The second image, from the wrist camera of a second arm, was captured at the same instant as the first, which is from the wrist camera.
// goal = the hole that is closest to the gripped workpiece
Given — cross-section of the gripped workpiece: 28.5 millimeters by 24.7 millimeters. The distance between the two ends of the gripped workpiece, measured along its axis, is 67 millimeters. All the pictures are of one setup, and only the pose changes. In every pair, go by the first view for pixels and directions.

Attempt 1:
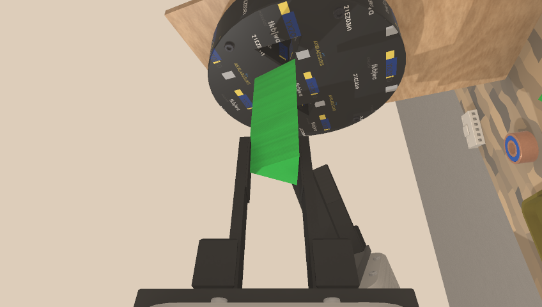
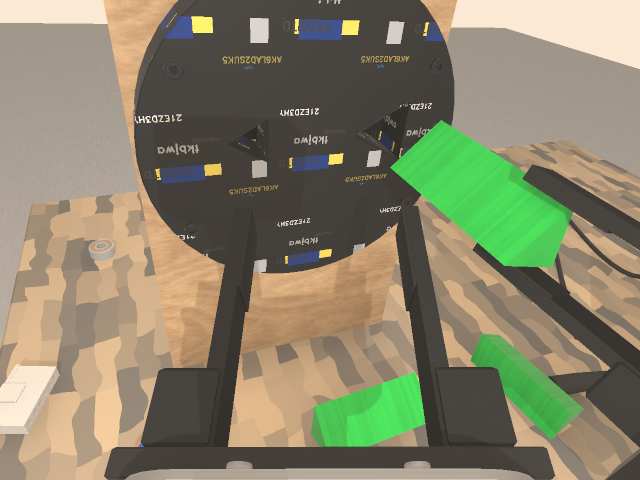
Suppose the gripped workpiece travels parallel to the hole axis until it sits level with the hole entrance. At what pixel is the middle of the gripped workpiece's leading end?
(280, 49)

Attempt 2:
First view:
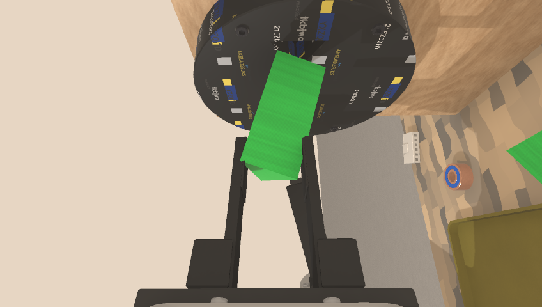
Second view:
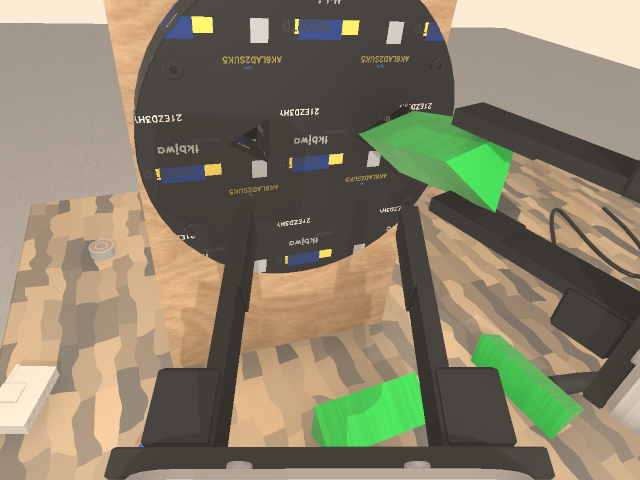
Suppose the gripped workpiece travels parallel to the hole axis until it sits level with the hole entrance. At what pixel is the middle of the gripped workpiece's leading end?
(297, 57)

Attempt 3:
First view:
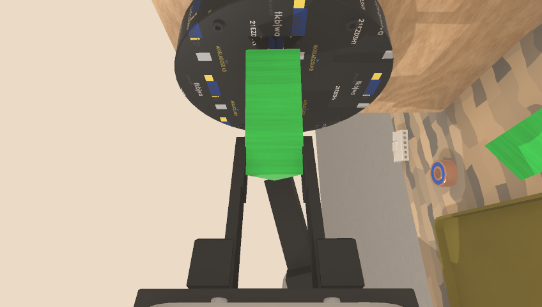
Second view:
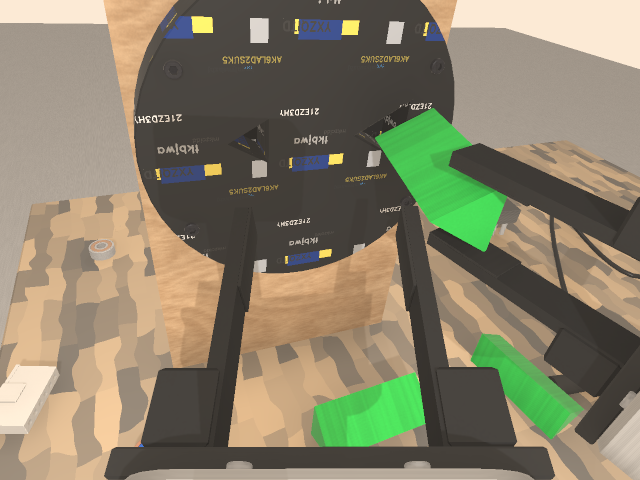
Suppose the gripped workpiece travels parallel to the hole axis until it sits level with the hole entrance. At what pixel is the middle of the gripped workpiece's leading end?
(272, 43)

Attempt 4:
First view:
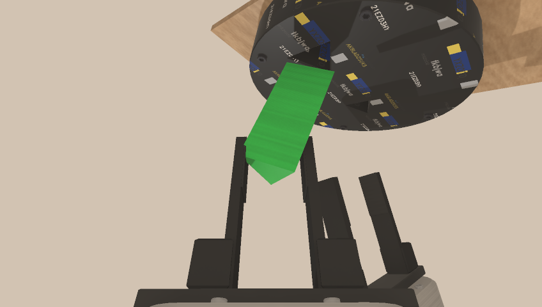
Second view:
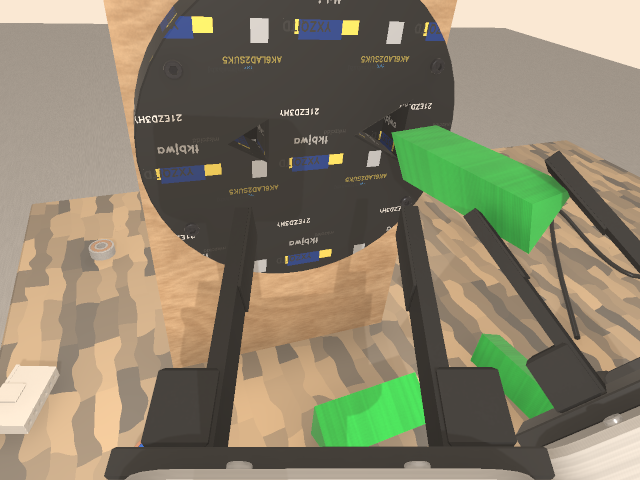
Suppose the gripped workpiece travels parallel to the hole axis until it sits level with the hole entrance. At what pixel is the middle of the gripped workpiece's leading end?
(313, 56)

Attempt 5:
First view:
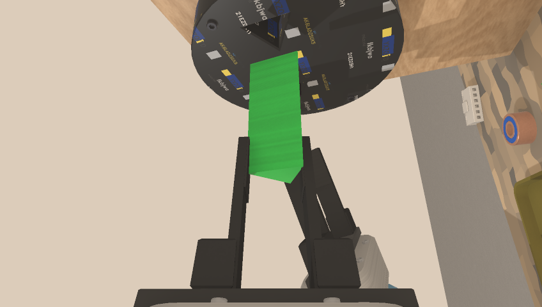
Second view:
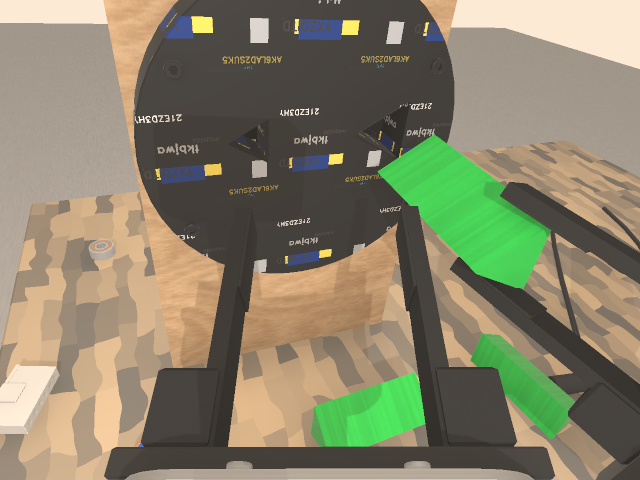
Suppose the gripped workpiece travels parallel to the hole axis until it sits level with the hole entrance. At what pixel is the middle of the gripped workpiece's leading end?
(277, 32)
